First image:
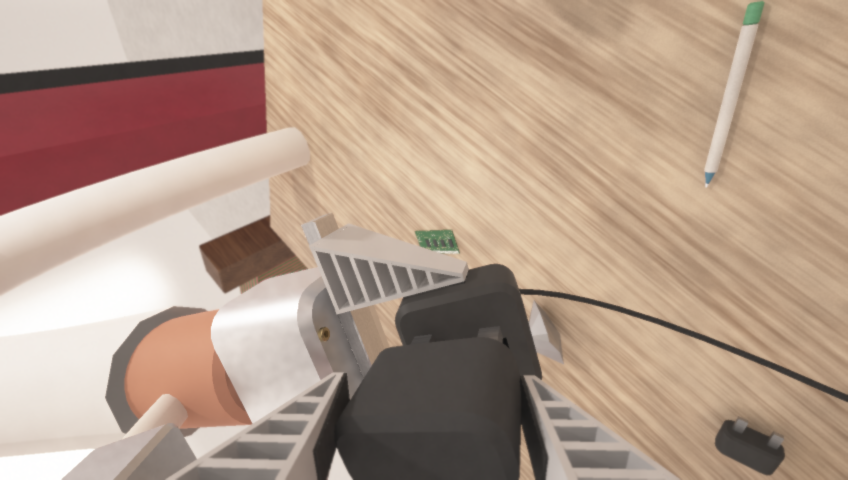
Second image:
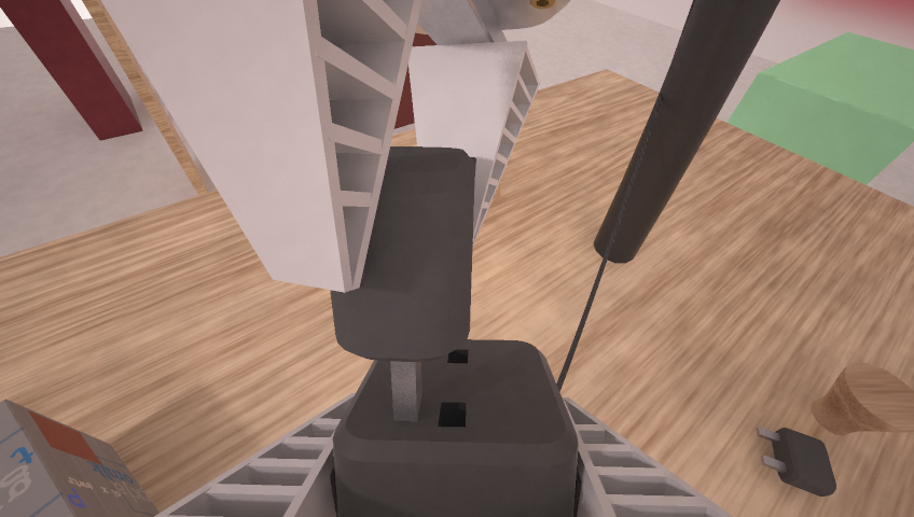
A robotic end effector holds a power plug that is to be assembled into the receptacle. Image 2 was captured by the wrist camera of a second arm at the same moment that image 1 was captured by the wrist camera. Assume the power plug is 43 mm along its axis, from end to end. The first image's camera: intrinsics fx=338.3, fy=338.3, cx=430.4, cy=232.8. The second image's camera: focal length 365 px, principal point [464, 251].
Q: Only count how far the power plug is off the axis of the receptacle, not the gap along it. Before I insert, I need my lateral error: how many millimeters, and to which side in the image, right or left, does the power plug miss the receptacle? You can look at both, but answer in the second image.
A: 7.9 mm, left
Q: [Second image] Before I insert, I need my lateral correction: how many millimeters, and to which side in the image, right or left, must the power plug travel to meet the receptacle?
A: 7.9 mm, right
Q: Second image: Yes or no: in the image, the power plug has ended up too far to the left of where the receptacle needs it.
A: Yes
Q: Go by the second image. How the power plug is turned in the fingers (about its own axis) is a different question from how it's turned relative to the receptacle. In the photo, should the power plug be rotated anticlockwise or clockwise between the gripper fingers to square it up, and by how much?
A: It should be rotated 17° clockwise between the fingers.
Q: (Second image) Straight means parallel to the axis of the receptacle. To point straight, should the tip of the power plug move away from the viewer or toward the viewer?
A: toward
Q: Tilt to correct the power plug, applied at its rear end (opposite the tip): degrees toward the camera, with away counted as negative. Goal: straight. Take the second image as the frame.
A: -10°
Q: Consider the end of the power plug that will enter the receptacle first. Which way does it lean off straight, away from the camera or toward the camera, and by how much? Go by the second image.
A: Away from the camera, 10°
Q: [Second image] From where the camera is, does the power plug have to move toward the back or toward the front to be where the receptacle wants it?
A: front
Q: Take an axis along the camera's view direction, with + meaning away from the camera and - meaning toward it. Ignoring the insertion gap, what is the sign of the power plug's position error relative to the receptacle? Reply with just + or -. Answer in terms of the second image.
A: +
